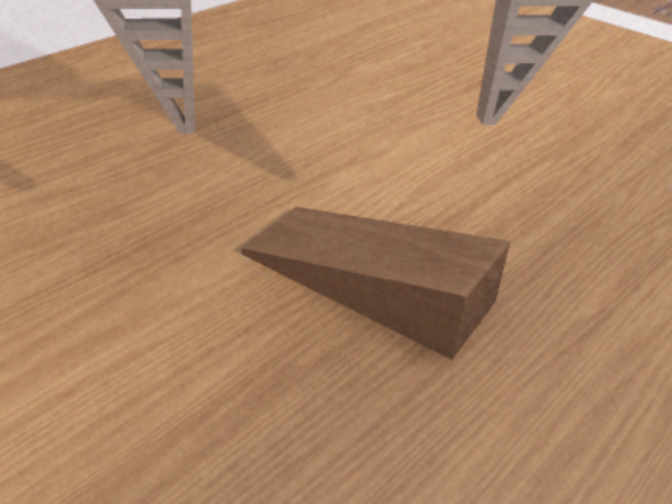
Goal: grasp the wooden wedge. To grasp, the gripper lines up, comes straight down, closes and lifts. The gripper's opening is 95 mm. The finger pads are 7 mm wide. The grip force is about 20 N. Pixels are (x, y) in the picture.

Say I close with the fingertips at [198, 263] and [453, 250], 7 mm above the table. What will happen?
It slips out of the fingers as they lift.
